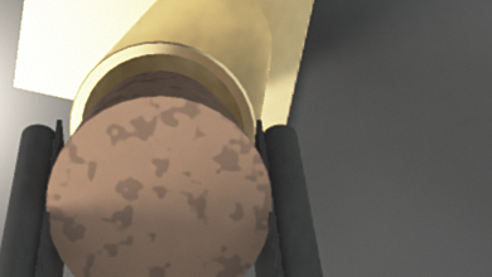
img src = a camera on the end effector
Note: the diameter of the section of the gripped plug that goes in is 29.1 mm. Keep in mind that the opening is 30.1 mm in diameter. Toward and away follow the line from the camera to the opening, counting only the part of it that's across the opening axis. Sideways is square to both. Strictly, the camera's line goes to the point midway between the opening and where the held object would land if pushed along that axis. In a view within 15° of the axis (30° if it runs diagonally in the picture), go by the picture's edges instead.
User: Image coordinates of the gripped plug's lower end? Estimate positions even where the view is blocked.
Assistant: (159, 140)
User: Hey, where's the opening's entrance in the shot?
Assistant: (161, 134)
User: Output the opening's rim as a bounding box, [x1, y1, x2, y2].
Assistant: [80, 53, 244, 210]
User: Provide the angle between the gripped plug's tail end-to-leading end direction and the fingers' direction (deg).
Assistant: 28
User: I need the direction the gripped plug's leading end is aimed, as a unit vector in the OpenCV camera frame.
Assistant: [-0.01, -0.17, 0.99]
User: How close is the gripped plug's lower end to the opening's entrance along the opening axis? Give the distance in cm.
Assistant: 0.25 cm
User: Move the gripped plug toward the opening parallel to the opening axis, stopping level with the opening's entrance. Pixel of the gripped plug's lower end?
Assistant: (161, 136)
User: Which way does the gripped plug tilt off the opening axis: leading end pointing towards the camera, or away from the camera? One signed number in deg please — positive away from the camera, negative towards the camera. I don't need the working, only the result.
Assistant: 9
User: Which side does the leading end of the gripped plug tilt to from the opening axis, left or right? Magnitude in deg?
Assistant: 6° left
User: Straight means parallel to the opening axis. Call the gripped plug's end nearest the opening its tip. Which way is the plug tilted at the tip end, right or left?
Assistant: Left
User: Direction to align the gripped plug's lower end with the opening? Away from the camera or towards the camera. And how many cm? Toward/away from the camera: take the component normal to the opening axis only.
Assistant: 0.04 cm towards
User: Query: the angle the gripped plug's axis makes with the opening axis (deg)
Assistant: 11
